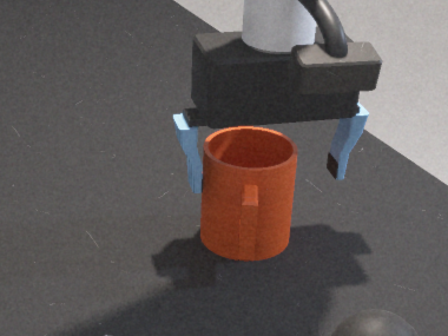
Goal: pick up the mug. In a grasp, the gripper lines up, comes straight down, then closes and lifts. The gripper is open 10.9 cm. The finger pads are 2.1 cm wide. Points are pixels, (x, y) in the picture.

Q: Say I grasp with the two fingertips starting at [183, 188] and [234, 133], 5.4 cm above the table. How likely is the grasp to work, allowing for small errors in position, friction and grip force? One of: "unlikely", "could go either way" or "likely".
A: unlikely
